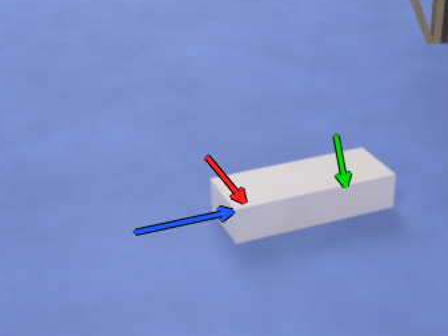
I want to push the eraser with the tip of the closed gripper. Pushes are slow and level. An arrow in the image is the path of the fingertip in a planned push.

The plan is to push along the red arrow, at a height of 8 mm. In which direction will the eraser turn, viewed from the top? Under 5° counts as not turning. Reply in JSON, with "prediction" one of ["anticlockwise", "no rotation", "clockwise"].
{"prediction": "anticlockwise"}
